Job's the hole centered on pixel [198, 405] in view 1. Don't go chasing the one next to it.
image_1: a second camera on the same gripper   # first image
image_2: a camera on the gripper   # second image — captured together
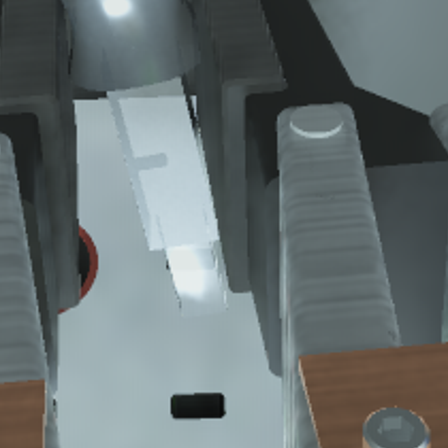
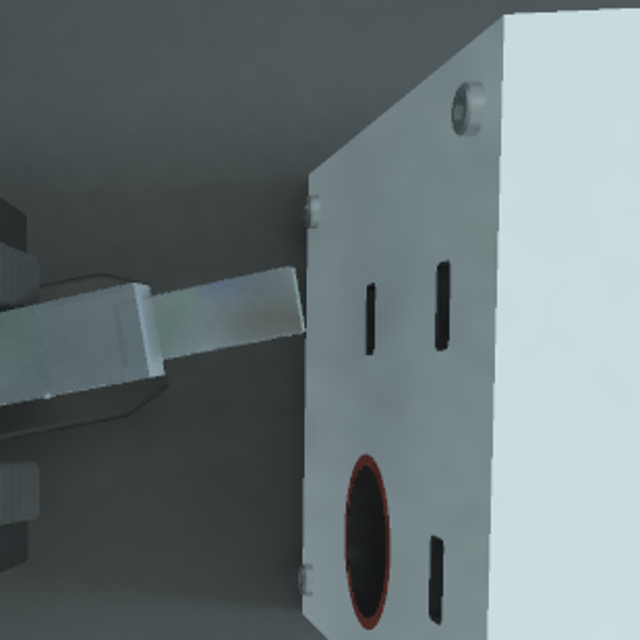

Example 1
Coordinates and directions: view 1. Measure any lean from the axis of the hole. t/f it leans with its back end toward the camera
false

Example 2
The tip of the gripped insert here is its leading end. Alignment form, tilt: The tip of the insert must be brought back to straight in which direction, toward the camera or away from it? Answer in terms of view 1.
The tip must be brought back 17.2° away from the camera.

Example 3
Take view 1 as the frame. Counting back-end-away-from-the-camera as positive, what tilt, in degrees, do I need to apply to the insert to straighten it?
-17.2 degrees

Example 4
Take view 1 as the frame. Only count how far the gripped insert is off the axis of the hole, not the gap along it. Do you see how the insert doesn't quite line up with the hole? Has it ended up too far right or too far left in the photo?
It's ended up too far right.

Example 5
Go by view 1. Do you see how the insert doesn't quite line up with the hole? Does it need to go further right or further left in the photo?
It needs to go further left.

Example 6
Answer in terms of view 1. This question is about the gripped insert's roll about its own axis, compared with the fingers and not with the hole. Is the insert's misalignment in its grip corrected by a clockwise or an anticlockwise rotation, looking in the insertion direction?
Anticlockwise

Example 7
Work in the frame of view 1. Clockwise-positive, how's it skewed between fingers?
+4.6°

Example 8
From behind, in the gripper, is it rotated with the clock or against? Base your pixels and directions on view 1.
with

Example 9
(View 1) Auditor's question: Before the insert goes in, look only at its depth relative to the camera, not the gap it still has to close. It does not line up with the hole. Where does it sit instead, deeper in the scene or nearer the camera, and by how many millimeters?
Deeper in the scene, 9.2 mm

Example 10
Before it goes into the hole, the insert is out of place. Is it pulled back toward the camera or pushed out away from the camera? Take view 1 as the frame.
Pushed out

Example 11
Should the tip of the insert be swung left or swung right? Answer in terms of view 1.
It should be swung left.

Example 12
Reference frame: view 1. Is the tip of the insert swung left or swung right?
It's swung right.

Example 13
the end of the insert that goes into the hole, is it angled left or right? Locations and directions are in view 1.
right
